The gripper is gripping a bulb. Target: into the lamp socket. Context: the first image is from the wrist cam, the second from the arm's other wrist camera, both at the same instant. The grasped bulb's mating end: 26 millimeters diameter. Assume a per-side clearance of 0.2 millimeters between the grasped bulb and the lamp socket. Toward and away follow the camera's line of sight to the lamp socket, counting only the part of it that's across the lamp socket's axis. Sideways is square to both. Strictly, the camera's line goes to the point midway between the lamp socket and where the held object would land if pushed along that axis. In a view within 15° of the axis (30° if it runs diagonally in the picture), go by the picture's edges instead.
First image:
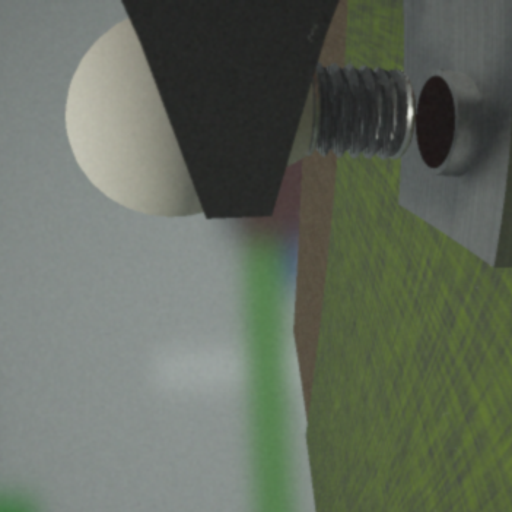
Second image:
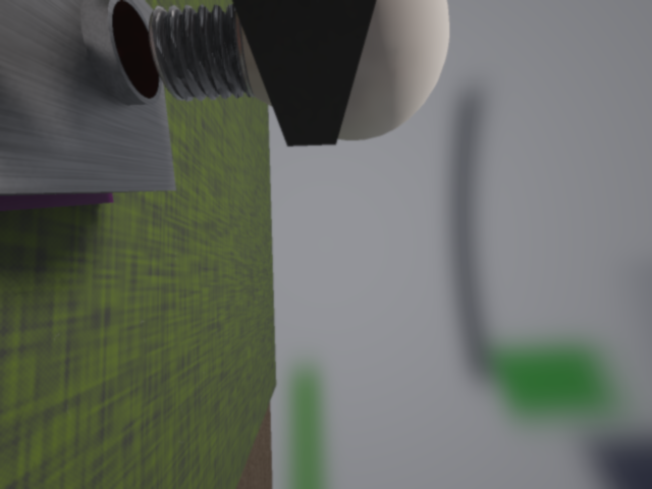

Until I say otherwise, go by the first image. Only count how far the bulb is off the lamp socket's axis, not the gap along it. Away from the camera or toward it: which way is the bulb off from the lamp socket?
away

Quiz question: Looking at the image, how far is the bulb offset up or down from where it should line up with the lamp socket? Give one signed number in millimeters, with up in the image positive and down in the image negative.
+1 mm

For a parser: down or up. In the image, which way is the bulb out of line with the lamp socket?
up

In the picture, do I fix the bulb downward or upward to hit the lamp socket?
Fix it downward in the picture.
